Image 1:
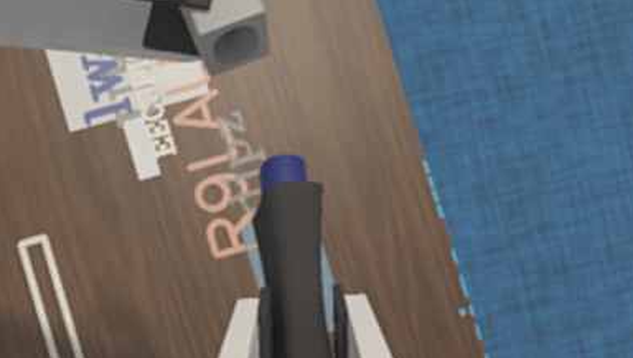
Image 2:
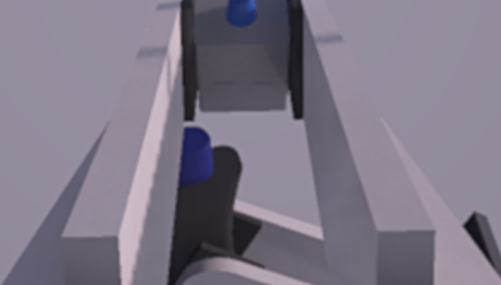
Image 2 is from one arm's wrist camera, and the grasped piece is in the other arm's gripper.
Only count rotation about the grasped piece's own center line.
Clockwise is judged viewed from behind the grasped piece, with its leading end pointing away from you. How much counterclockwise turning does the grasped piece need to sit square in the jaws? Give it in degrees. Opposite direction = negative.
13
